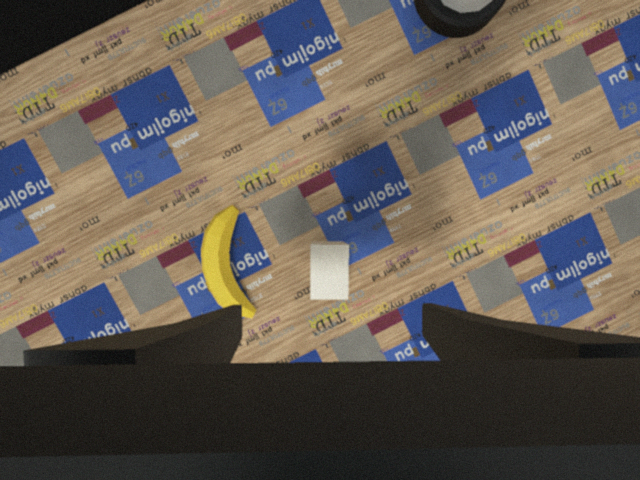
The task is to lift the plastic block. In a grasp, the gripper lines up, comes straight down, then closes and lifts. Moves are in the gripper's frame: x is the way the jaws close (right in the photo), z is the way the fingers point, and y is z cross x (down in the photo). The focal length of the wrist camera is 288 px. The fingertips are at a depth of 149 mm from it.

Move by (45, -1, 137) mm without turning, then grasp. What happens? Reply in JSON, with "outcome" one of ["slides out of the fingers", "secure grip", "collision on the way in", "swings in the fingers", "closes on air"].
{"outcome": "collision on the way in"}

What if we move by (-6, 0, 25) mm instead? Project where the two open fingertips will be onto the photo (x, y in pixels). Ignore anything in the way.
(242, 306) and (396, 305)

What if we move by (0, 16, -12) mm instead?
(236, 361) and (430, 359)

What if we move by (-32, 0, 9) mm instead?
(187, 315) and (358, 313)

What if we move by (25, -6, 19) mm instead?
(292, 299) and (451, 297)
